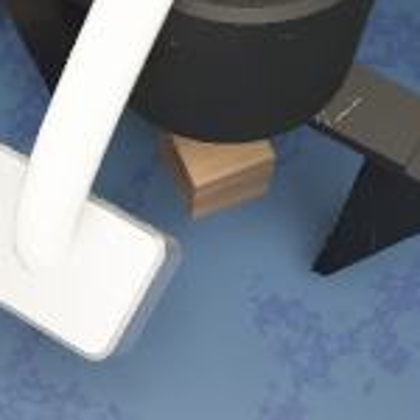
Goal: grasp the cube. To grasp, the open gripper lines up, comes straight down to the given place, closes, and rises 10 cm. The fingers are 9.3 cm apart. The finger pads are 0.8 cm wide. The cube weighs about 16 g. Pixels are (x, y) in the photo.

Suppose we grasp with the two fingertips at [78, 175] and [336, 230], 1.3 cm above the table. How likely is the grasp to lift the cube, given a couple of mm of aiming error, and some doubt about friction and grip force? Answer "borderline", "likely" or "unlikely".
unlikely
